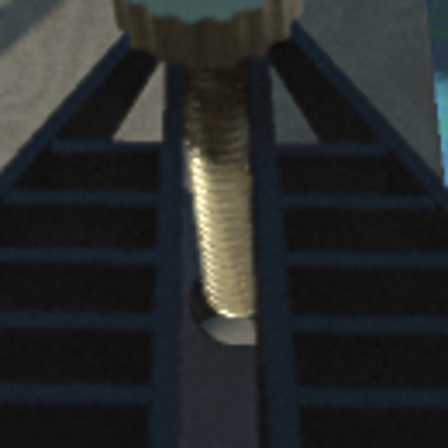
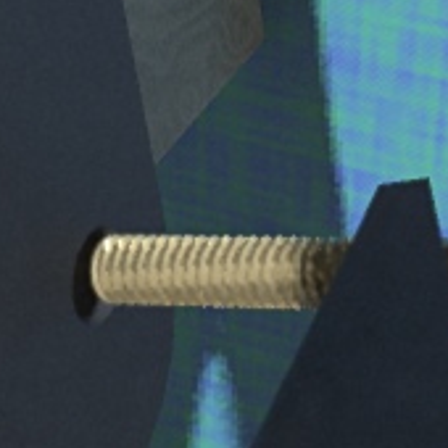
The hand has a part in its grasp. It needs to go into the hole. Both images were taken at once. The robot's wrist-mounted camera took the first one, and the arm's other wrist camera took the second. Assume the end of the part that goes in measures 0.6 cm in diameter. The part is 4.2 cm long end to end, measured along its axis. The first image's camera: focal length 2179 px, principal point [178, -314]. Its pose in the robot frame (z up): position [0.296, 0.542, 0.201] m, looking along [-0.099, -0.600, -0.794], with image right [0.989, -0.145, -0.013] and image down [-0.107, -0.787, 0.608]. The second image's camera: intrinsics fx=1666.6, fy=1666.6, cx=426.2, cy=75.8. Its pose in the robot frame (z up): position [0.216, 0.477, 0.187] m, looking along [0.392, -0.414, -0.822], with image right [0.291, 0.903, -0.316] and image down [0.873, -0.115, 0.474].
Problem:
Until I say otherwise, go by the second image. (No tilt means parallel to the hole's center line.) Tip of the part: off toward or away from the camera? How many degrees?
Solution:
Away, 7.7°

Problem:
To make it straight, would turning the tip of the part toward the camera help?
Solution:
Yes

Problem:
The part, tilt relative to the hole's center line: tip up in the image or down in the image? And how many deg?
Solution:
5.2 deg down

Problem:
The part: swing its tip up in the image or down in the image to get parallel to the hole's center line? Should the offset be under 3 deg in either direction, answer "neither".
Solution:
Up

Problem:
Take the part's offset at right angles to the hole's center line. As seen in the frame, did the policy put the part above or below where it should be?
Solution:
Above

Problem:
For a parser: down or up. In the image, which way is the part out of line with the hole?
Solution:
up
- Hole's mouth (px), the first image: [238, 303]
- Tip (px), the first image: [239, 288]
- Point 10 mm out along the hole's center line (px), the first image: [250, 227]
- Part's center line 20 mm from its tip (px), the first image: [223, 138]
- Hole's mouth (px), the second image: [98, 275]
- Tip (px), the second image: [110, 269]
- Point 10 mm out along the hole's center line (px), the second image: [204, 290]
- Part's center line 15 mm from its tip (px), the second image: [262, 272]
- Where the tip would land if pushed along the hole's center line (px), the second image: [104, 268]
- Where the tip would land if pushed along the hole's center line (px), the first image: [238, 293]

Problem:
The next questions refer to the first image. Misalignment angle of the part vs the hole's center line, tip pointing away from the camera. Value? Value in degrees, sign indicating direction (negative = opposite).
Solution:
3.9

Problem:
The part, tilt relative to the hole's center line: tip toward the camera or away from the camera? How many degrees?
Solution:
3.9 deg away
